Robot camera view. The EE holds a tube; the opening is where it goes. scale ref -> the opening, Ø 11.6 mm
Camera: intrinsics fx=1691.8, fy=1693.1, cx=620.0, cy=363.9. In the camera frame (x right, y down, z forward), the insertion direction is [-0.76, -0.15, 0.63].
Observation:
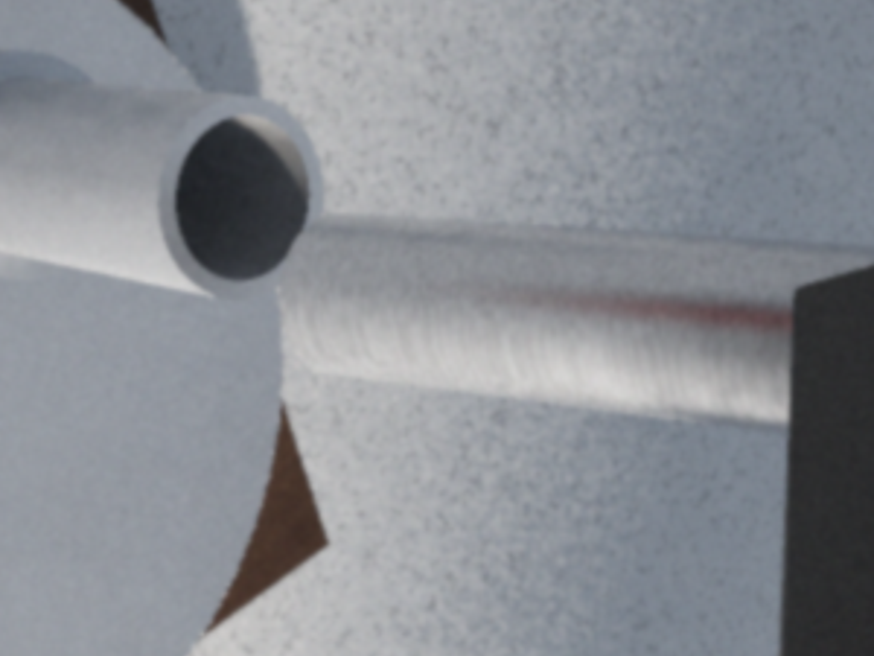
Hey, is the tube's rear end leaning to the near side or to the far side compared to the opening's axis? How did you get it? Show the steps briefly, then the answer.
Tip at (337, 293)
30 mm back along its center line: (728, 331)
If it were straight, that would be at (693, 362)
The difference has a component of 32.4 px to the far side
At about 10.49 px/mm, that's 32.4 / 10.49 = 3.1 mm
Its rear end leans asin(3.1 / 30) = 6° that way, so its tip points to the near side
Answer: far side
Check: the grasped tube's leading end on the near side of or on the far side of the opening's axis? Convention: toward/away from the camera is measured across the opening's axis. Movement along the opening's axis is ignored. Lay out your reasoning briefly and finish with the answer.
Tip at (337, 293), opening at (244, 198)
Gap along the axis ≈ 9.9 mm
Pushed straight in, it lands at (244, 275)
Its miss has a component of 12.5 px to the far side
Scale that way ≈ 11.56 px/mm
Offset = 12.5 / 11.56 = 1.1 mm
Answer: far side
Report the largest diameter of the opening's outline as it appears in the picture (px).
166
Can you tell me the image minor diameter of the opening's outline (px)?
134
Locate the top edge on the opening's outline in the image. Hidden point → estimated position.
(258, 116)
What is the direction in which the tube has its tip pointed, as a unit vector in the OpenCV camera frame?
[-0.83, -0.09, 0.55]
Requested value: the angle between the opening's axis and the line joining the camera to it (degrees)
38
